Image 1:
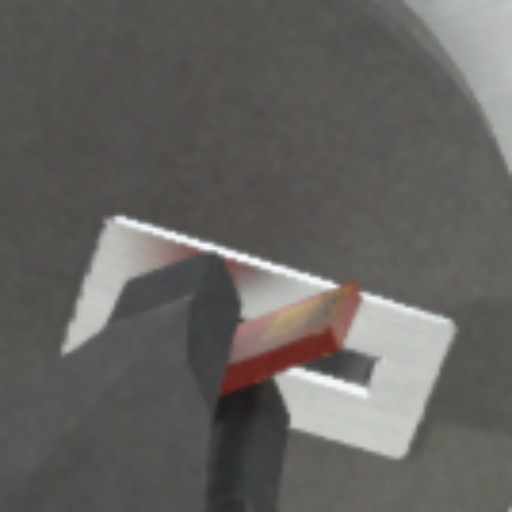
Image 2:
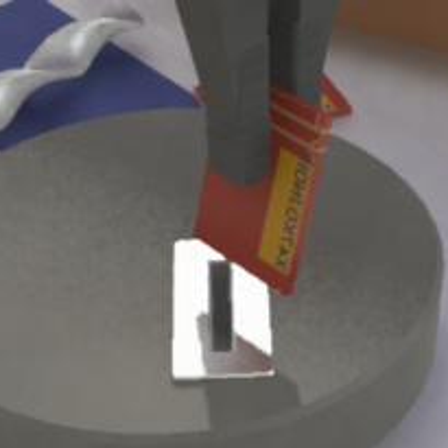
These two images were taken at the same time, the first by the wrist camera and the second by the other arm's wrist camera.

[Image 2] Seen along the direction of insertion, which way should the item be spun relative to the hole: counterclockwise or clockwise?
It should be spun clockwise.

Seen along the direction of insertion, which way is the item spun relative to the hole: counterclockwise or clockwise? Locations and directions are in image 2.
It's spun counterclockwise.

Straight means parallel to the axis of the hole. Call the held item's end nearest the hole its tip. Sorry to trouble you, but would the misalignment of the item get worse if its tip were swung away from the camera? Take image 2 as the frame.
No

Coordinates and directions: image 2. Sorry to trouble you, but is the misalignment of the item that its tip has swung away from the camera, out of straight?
No

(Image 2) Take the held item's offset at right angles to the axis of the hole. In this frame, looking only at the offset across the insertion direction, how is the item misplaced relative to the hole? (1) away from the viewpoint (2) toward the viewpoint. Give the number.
1

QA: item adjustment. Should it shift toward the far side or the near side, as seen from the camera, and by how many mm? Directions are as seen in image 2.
Near side, 2.1 mm

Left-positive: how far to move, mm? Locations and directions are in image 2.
3.8 mm

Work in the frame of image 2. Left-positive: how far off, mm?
-3.8 mm

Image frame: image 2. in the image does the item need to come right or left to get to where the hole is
left

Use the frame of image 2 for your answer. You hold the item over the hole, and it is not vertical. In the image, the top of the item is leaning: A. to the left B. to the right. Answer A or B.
B
